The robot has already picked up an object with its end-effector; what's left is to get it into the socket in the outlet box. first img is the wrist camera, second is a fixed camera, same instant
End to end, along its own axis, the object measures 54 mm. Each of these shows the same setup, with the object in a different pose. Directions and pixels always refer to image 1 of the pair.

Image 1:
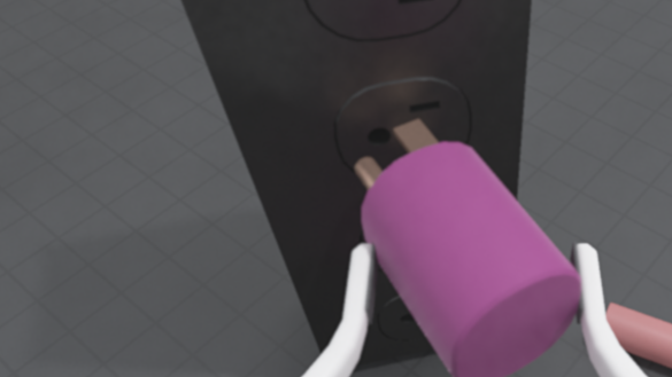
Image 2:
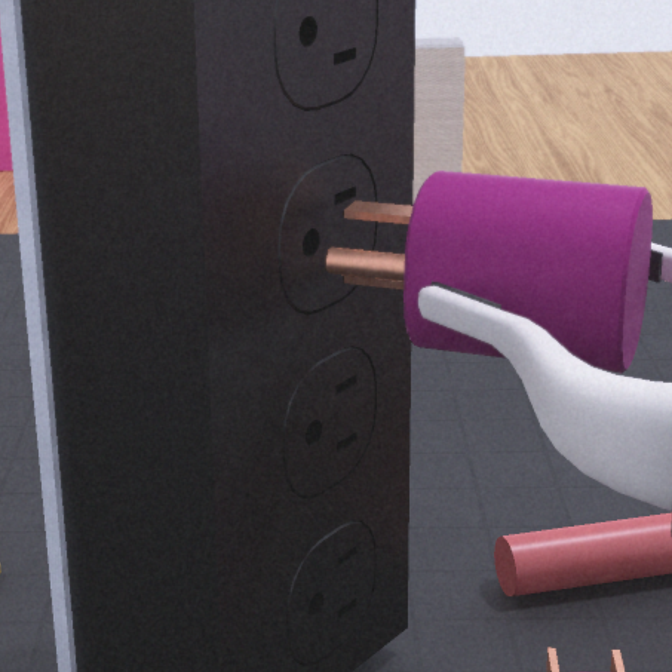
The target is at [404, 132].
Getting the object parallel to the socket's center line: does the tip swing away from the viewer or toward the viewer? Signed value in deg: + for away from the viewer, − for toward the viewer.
2

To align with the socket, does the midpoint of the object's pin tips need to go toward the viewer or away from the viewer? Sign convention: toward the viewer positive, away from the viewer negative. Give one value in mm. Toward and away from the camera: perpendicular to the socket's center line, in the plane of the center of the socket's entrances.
0

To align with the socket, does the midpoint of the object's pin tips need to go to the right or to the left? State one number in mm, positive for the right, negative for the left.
5
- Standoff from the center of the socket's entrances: 6 mm

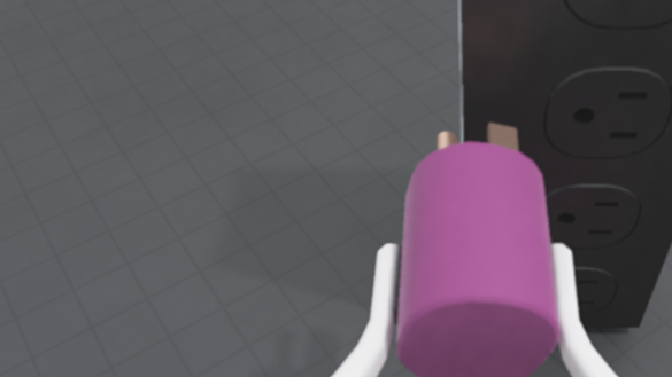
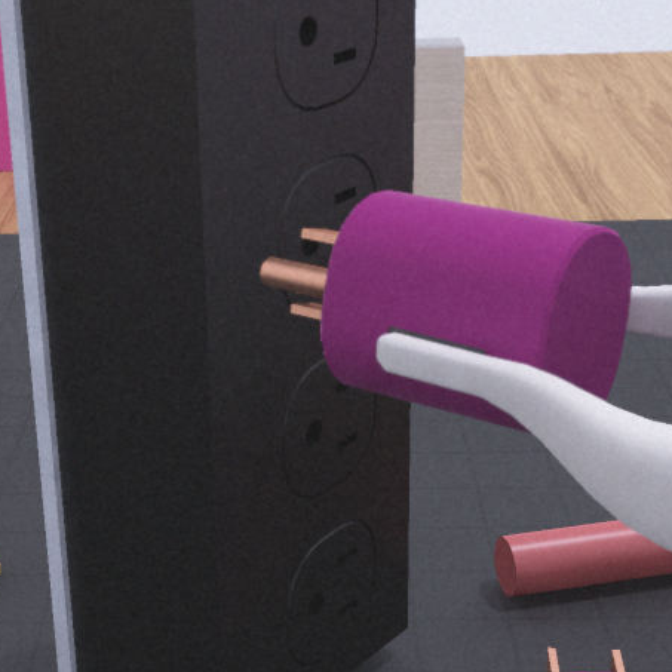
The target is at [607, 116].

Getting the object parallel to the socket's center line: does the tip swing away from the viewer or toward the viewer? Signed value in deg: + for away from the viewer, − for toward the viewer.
0

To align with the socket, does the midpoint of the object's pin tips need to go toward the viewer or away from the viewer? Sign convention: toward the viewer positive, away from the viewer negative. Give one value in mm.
-11

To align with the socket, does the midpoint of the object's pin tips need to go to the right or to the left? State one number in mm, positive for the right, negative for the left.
33
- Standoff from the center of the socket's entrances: 16 mm

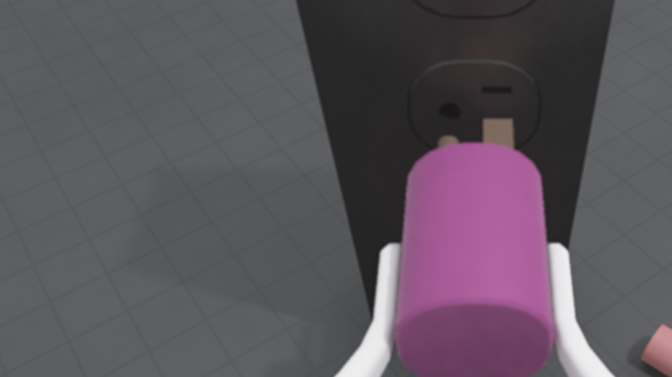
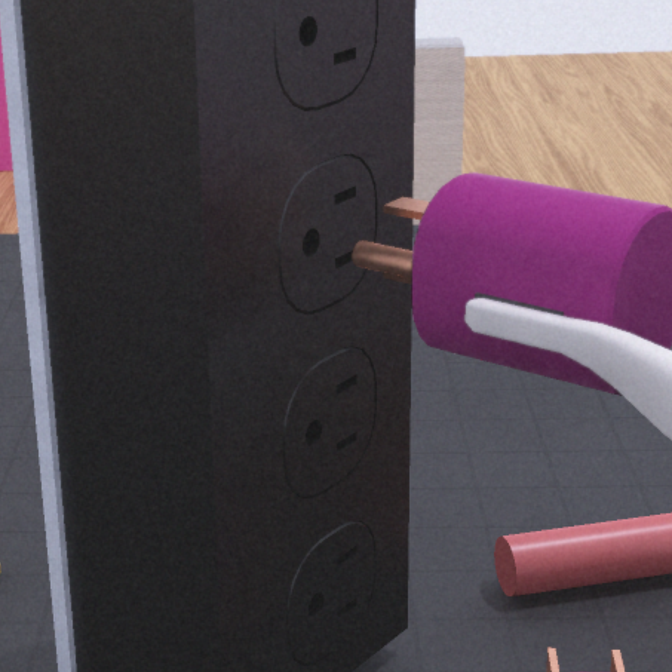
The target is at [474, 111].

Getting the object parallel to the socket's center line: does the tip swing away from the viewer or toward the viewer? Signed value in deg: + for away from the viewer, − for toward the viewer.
0

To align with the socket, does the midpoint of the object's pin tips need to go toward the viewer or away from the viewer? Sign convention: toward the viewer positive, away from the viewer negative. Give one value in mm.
0

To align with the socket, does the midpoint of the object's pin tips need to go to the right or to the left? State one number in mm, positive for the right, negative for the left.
0
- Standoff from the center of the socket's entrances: 11 mm

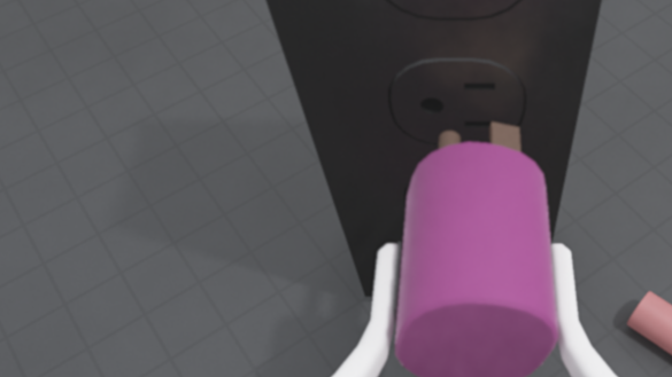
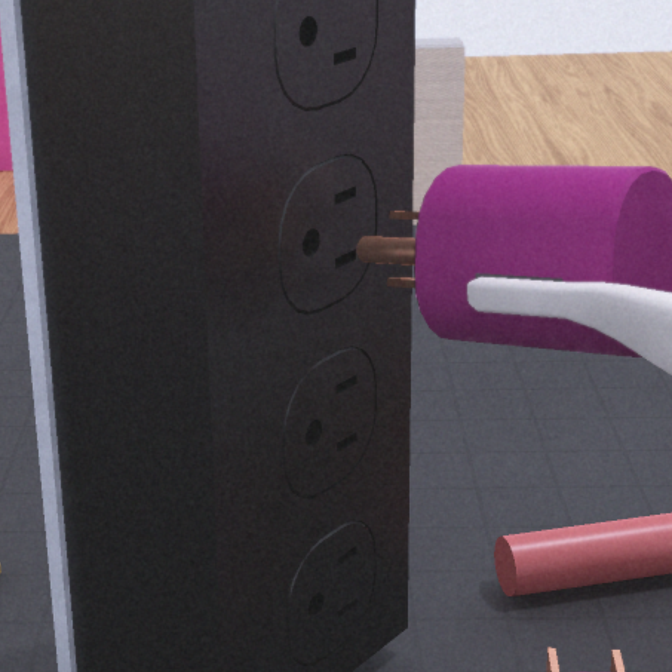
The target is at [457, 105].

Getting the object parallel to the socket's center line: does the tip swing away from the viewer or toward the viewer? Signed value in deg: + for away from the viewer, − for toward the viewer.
-8

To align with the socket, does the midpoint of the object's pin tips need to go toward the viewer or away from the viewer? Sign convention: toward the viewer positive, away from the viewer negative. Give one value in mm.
2

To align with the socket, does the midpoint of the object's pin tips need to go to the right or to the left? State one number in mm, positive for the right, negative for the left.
-4
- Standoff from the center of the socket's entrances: 9 mm

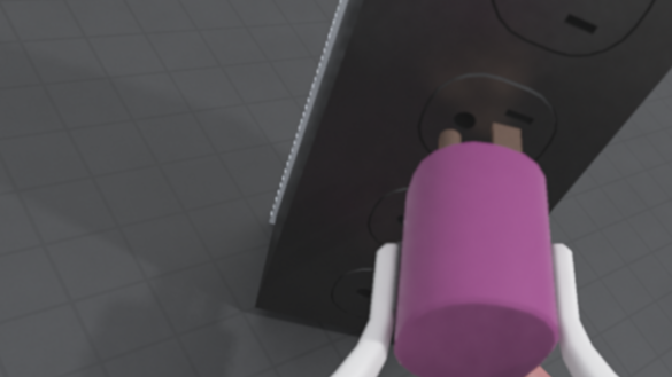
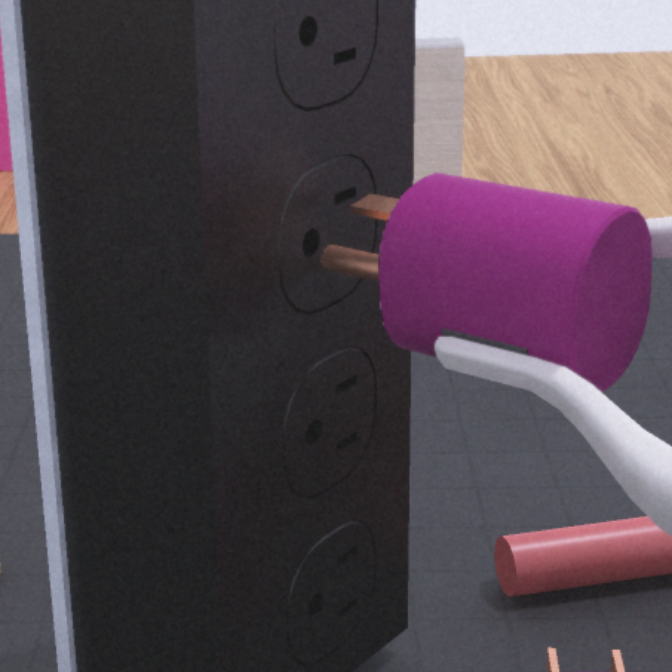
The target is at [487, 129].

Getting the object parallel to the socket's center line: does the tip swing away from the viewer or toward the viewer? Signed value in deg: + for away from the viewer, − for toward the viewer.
0

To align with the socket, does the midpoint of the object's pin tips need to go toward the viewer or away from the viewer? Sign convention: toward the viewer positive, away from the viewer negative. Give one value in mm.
-1

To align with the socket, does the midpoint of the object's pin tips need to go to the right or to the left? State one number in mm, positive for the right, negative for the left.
3
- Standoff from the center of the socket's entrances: 6 mm

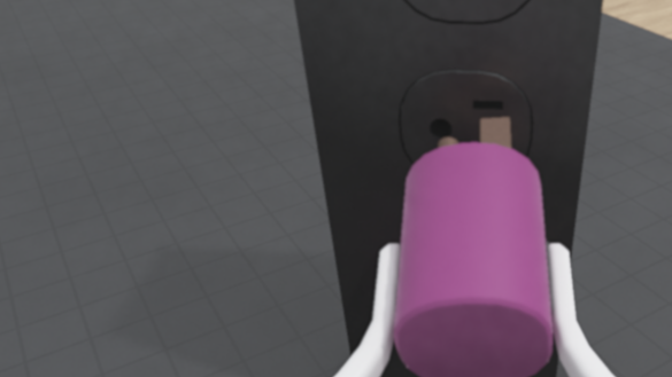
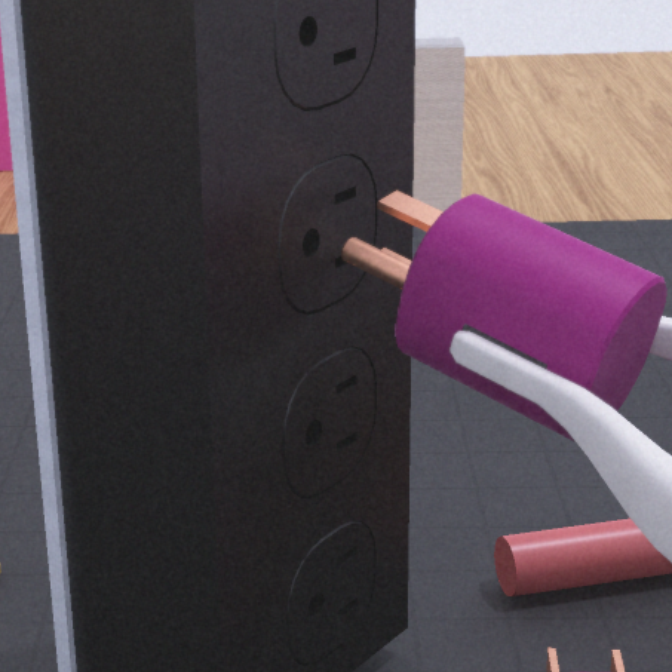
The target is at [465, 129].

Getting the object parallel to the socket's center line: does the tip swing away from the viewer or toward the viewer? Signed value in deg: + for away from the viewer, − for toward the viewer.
15

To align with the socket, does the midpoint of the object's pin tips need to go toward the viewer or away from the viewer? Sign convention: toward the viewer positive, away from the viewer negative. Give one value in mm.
0

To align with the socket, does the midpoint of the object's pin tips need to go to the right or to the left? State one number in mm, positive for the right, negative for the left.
-2
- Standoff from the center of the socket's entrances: 6 mm
